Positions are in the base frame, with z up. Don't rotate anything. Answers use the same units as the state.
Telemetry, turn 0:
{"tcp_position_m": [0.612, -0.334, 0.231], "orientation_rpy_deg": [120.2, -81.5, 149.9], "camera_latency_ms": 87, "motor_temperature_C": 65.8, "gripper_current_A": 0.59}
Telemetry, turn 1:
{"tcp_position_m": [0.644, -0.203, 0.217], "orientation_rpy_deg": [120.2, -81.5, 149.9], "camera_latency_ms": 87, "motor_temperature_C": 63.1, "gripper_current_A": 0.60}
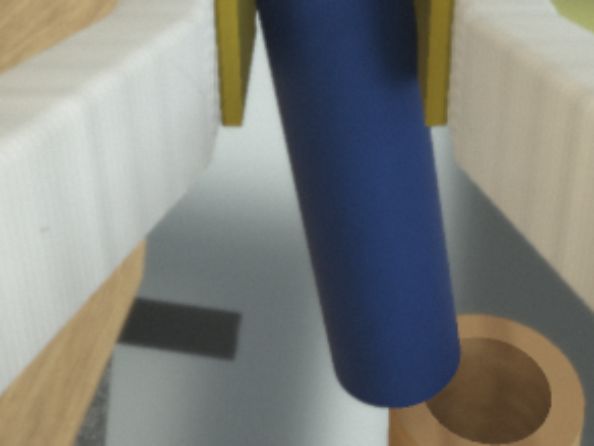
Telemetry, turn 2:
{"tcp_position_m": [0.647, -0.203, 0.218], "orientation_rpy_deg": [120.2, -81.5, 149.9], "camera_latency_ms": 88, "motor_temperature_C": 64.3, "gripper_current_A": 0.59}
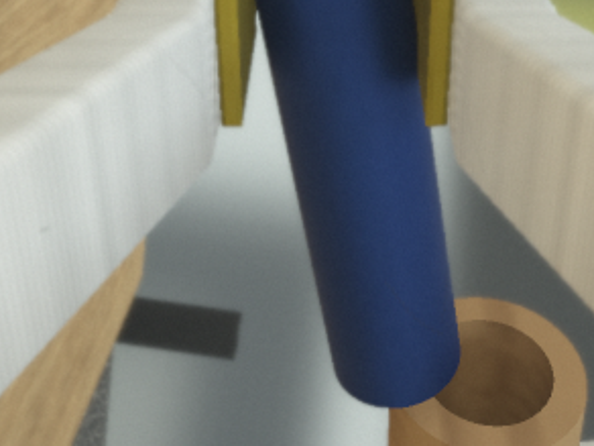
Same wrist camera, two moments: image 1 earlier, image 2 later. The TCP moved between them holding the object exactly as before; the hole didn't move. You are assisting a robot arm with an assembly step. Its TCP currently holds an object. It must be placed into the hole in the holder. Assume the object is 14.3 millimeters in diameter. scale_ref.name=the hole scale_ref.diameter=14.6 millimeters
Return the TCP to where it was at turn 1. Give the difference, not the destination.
[-0.003, 0.000, -0.001]
